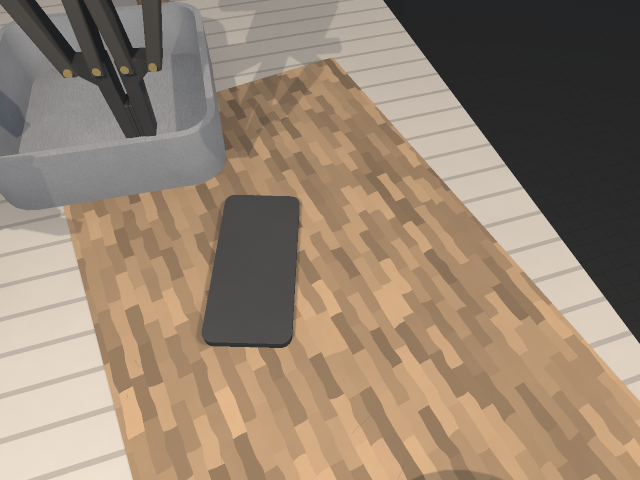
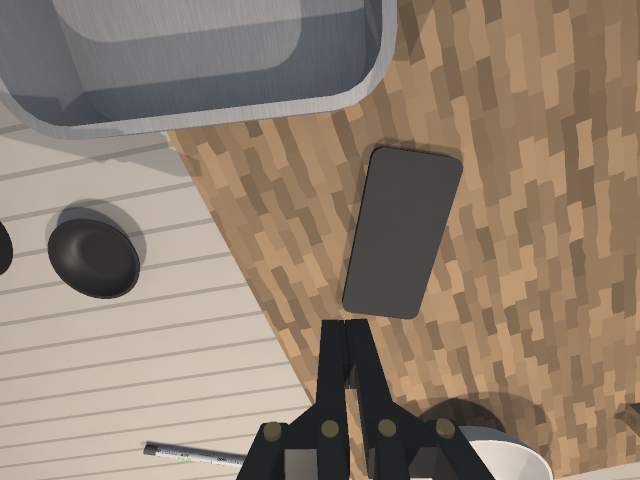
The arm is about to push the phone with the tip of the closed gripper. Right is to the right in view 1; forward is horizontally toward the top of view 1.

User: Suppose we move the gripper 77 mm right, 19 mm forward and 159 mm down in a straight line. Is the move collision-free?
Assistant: No
